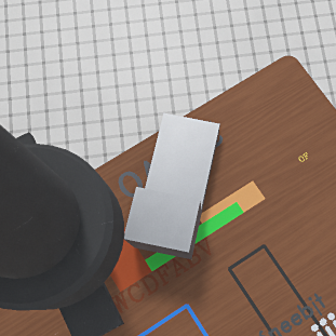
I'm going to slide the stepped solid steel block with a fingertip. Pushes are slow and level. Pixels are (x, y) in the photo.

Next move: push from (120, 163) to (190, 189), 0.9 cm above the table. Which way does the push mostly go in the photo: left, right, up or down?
right

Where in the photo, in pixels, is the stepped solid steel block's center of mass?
(172, 199)

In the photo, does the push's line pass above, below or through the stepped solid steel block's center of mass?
Above it

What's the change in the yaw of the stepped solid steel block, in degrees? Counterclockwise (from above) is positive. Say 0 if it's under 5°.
-37
